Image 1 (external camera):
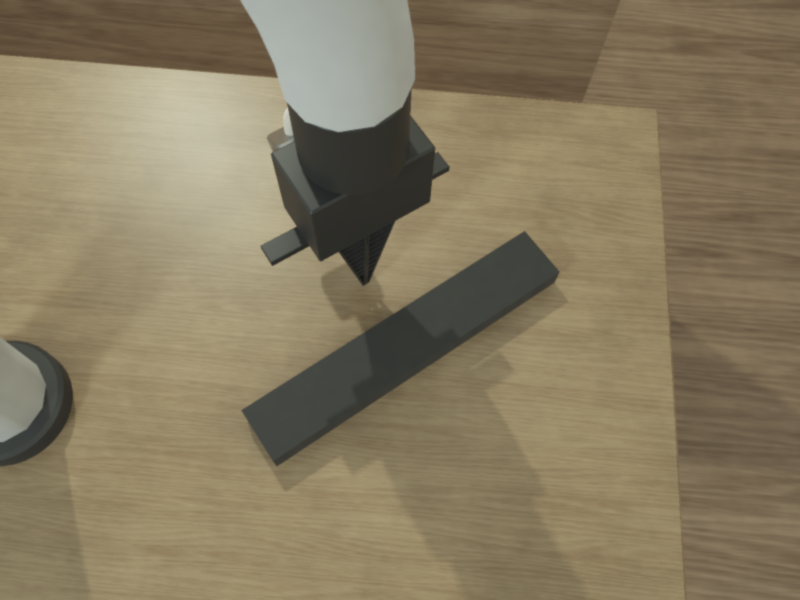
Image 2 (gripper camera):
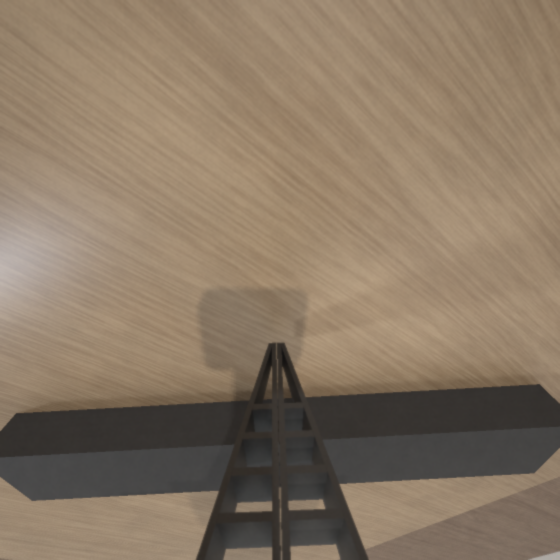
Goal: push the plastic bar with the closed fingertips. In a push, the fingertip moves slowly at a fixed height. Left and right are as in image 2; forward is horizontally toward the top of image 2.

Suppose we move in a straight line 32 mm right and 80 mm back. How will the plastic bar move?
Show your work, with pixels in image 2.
The push goes from [276, 351] to [335, 454].
In image 2, it goes mostly down.
The center of mass is at [280, 443]. Projected to the push's height, it's at [279, 439].
The push's line passes right of the center of mass.
Pushing down, right of the center of mass, turns it clockwise.
Answer: It slides, and turns clockwise by about 20° (seen from above).

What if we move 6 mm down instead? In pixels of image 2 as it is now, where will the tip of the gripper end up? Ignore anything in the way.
[276, 340]
